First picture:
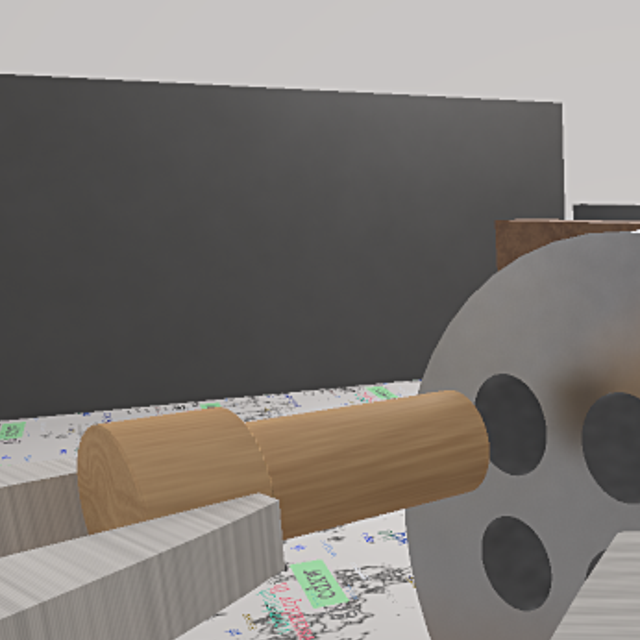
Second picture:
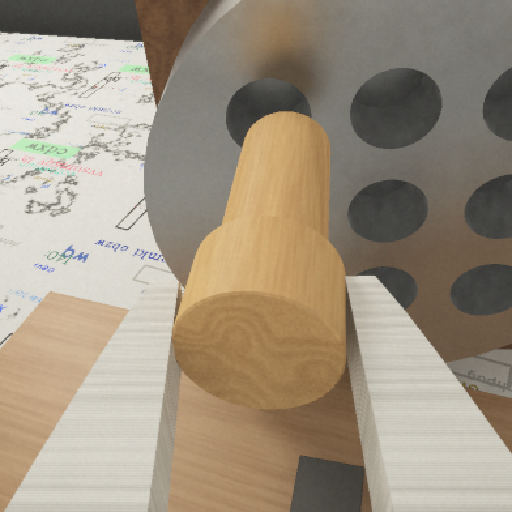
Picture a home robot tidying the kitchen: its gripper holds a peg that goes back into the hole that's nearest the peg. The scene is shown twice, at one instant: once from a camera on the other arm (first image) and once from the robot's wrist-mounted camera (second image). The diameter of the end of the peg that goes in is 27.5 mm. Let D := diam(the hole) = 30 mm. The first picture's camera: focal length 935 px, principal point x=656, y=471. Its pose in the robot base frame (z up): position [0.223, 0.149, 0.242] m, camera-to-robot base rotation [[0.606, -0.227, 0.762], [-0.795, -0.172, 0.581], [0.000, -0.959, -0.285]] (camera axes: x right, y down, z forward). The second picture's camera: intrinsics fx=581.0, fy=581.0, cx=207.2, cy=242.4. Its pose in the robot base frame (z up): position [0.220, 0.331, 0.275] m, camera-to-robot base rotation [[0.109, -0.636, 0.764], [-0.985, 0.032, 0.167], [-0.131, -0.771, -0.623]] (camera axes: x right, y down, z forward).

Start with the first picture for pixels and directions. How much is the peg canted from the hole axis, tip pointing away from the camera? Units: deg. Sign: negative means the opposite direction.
-3

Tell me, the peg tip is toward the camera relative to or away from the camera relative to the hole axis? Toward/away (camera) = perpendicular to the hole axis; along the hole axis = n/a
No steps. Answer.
Toward

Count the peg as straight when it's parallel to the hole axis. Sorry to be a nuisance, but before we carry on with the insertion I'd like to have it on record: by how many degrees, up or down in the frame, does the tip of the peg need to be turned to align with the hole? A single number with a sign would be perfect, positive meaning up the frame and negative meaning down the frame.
+2°
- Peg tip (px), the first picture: x=456, y=441
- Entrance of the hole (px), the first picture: x=509, y=425
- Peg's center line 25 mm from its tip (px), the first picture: x=372, y=459
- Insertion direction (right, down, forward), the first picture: [0.61, -0.23, 0.76]
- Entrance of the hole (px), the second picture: x=268, y=119
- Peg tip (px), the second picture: x=286, y=151
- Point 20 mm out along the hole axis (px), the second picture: x=266, y=148
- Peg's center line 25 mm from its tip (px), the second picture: x=279, y=195
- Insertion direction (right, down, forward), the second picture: [0.11, -0.64, 0.76]
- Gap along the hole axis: 25.4 mm
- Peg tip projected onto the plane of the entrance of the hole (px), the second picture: x=286, y=114
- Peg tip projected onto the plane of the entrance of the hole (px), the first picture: x=524, y=423

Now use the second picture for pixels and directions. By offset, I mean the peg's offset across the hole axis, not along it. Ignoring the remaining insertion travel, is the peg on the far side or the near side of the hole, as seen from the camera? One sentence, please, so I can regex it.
It is on the near side.

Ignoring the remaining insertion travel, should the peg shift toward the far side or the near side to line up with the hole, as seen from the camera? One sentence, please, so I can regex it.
It should shift toward the far side.
